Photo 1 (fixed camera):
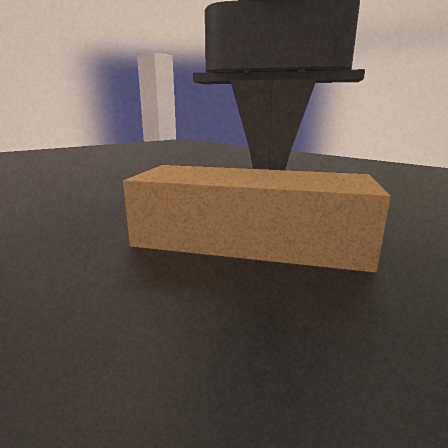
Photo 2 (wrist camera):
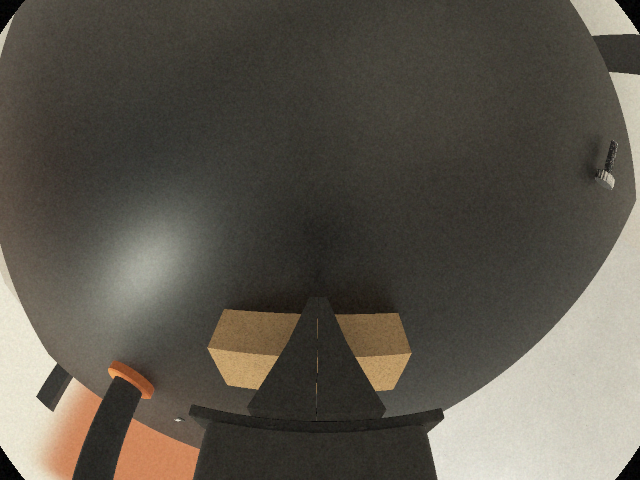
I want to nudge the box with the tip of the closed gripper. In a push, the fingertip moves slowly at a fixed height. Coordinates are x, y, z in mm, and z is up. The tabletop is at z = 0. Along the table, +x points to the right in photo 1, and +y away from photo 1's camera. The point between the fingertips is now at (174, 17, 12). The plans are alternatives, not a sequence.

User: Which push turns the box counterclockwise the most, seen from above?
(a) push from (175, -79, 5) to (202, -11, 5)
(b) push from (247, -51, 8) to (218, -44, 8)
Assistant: (a)
